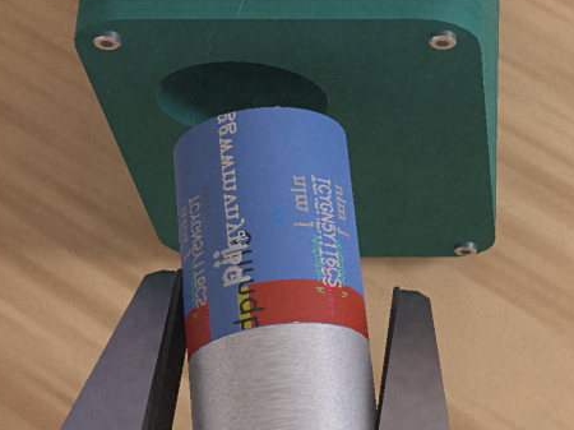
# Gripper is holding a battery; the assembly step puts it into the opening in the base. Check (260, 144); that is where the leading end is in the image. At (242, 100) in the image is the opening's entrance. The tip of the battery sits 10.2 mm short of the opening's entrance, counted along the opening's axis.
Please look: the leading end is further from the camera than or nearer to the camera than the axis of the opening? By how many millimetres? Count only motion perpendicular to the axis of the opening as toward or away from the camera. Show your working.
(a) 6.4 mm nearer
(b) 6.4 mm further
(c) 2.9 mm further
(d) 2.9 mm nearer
Leading end at (260, 144), opening at (242, 100)
Gap along the axis ≈ 10.2 mm
Pushed straight in, it lands at (264, 83)
Its miss has a component of 18.1 px nearer to the camera
Scale that way ≈ 2.82 px/mm
Offset = 18.1 / 2.82 = 6.4 mm
Answer: a

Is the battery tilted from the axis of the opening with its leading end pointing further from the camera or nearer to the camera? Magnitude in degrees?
1° further

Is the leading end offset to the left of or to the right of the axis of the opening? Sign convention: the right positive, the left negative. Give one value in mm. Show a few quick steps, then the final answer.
Leading end at (260, 144), opening at (242, 100)
Gap along the axis ≈ 10.2 mm
Pushed straight in, it lands at (264, 83)
Its miss has a component of 21.3 px to the right
Scale that way ≈ 6.5 px/mm
Offset = 21.3 / 6.5 = 3.3 mm
Answer: 3.3

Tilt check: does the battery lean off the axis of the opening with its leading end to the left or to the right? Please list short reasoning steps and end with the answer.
Leading end at (260, 144)
30 mm back along its center line: (277, 331)
If it were straight, that would be at (245, 333)
The difference has a component of 31.6 px to the right
At about 6.97 px/mm, that's 31.6 / 6.97 = 4.5 mm
Its rear end leans asin(4.5 / 30) = 9° that way, so its leading end points to the left
Answer: left

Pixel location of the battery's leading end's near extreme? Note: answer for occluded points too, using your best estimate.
(263, 105)

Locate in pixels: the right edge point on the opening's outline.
(327, 106)

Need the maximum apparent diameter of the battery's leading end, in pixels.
173

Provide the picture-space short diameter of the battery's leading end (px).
74

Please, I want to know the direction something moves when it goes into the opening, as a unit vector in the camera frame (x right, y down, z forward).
[0.01, -0.86, 0.50]

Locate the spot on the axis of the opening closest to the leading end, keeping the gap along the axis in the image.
(237, 160)
